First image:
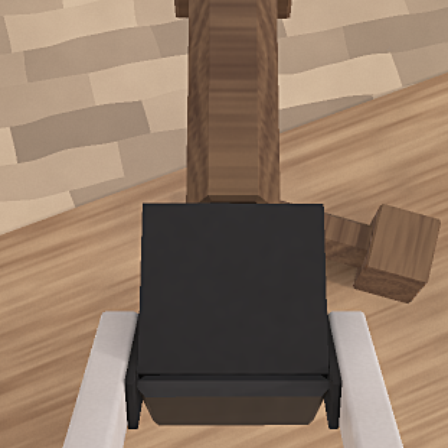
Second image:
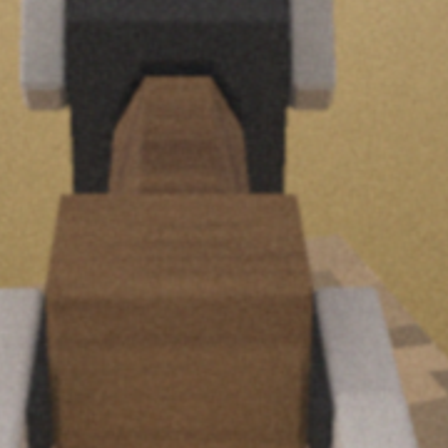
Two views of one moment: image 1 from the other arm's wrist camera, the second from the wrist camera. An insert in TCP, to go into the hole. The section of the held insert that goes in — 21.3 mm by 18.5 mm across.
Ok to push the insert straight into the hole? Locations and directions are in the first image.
Yes. It's lined up and straight, so guide it straight in.
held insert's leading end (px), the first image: [233, 217]
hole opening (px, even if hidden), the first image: [233, 235]
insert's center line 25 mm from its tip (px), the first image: [233, 117]
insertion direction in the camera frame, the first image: [0.01, 0.96, -0.26]
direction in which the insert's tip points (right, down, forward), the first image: [0.01, 0.96, -0.26]
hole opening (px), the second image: [178, 118]
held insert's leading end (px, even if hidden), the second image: [178, 128]
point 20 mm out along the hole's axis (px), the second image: [178, 163]
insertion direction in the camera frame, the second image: [-0.03, -0.49, 0.87]
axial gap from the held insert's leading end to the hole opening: 4.5 mm
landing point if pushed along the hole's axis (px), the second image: [178, 118]
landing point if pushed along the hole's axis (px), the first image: [233, 235]
